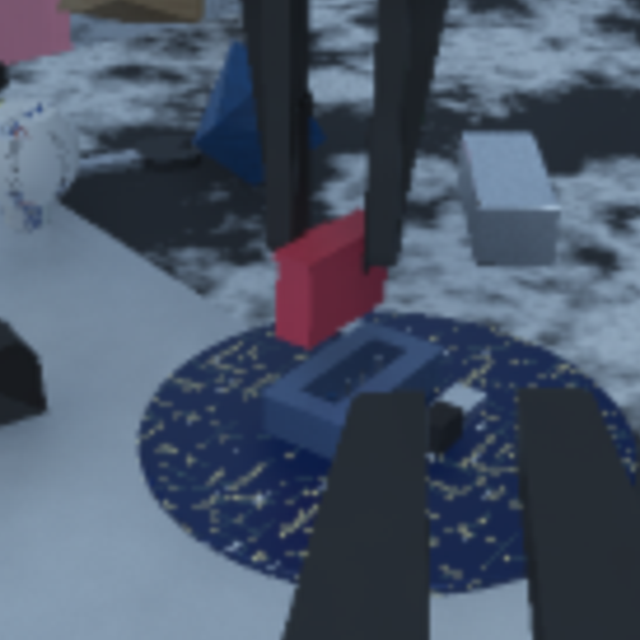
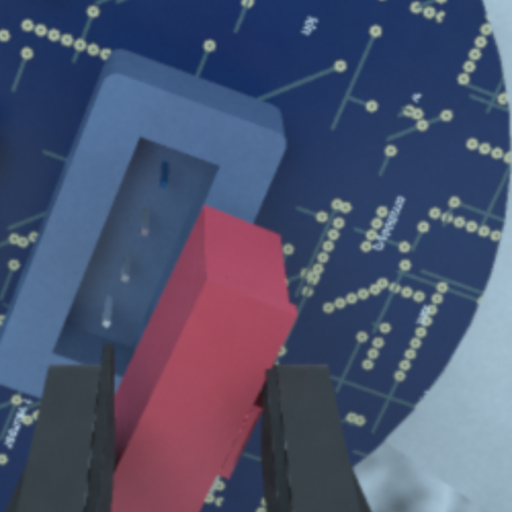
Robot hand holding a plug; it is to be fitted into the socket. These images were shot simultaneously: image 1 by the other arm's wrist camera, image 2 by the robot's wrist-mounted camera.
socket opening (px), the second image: (134, 261)
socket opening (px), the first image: (355, 369)
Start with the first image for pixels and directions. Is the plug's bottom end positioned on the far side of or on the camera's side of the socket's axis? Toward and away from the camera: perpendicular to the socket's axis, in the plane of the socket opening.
far side
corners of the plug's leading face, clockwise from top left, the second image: (204, 203), (279, 234), (176, 445), (103, 418)
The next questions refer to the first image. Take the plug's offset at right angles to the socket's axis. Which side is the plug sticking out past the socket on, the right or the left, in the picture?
left
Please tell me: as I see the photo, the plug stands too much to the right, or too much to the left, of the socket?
Too much to the left
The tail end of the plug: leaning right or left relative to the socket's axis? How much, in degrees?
0.0 degrees
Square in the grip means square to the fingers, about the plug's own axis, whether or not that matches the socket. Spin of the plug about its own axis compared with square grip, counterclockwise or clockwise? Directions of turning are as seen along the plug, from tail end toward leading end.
clockwise
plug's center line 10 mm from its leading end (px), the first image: (333, 277)
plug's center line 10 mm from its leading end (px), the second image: (189, 374)
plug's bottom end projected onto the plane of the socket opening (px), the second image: (189, 288)
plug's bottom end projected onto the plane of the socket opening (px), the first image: (331, 358)
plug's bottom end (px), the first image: (332, 319)
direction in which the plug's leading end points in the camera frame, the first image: [-0.05, 0.89, 0.46]
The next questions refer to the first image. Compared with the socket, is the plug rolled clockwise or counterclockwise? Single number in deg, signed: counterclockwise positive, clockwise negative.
-2.0
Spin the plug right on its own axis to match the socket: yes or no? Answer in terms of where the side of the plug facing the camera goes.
yes
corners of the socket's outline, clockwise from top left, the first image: (299, 390), (373, 337), (409, 350), (336, 404)
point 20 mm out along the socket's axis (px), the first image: (358, 285)
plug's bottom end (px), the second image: (189, 327)
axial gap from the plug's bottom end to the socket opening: 9.4 mm
